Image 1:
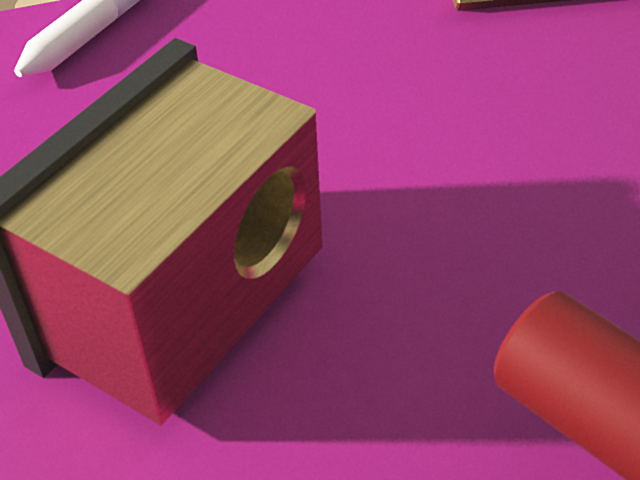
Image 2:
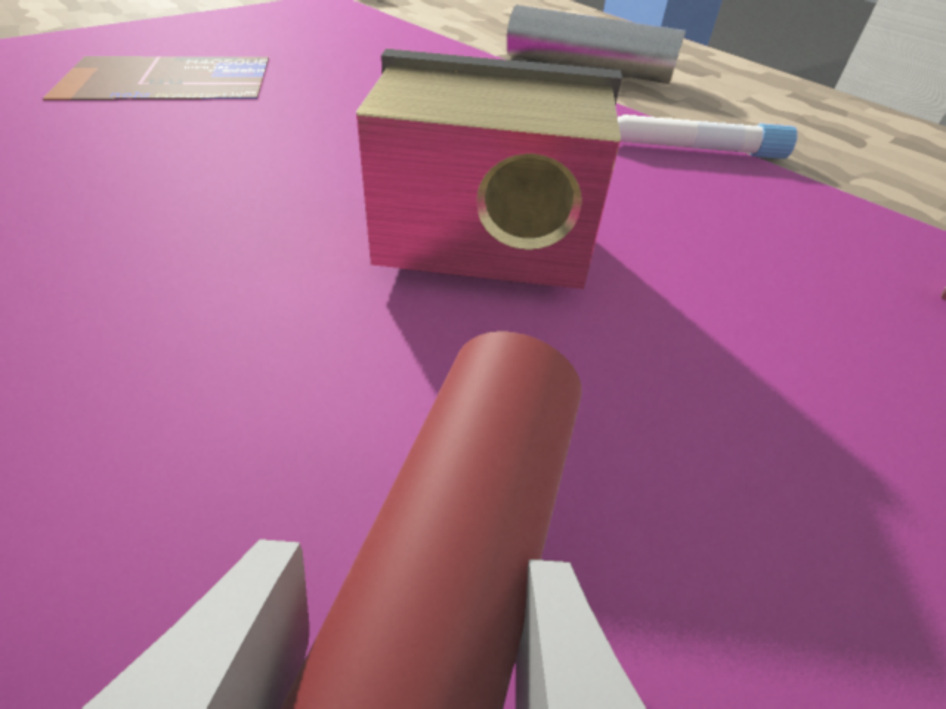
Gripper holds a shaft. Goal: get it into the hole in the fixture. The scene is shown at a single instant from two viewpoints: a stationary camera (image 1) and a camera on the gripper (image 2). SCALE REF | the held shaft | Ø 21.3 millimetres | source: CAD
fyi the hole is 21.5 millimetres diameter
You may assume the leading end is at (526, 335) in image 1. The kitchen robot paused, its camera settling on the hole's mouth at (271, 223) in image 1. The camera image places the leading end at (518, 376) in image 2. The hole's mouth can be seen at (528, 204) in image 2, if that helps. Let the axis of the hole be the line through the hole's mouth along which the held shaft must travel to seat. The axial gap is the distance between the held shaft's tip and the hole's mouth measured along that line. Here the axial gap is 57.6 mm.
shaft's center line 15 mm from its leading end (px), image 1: (594, 382)
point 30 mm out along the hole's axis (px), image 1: (395, 281)
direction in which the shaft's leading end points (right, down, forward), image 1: [-0.70, -0.50, 0.51]
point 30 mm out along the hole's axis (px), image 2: (521, 279)
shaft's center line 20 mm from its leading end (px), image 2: (482, 474)
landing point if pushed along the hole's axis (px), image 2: (532, 202)
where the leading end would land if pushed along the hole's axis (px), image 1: (273, 218)

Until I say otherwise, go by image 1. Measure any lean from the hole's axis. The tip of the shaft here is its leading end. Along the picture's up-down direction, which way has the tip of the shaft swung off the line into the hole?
Upward

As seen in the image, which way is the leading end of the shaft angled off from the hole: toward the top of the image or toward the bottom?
top

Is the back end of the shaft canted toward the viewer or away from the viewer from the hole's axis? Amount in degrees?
7° toward

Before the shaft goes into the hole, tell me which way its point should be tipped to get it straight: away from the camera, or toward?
Toward

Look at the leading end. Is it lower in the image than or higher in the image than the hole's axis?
higher

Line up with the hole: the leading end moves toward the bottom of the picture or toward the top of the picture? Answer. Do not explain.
down

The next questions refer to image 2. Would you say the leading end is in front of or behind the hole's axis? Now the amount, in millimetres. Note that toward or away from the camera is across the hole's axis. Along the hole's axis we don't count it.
0.6 mm in front
